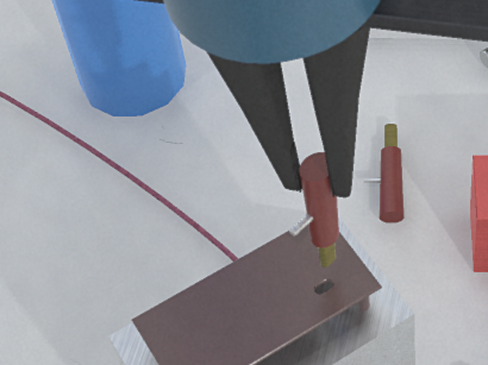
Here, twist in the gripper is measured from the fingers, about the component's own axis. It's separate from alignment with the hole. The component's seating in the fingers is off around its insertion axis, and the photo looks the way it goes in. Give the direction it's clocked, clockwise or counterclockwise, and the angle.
clockwise, 30°
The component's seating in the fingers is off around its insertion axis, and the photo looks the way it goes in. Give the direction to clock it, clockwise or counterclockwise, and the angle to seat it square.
counterclockwise, 30°
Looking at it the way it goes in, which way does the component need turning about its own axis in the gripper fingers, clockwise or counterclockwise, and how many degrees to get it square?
30° counterclockwise
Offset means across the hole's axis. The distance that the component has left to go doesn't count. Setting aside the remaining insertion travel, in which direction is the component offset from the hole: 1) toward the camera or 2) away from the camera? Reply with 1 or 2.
2
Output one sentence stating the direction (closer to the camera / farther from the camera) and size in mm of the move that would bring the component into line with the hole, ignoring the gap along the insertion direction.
Move it 5 mm closer to the camera.
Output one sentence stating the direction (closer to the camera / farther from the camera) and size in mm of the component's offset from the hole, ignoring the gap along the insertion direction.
The component is 5 mm farther from the camera.
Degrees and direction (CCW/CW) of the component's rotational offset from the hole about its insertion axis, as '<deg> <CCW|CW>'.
14 CCW
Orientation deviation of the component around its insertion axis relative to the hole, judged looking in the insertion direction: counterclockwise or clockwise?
counterclockwise
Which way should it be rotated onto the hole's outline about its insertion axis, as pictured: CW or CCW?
CW
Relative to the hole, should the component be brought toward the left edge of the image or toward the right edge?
It should be brought toward the left edge.
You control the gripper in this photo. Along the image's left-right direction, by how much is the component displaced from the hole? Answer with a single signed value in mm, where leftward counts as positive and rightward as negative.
-3 mm
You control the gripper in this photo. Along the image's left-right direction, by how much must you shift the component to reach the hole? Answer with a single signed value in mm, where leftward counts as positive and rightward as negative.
+3 mm
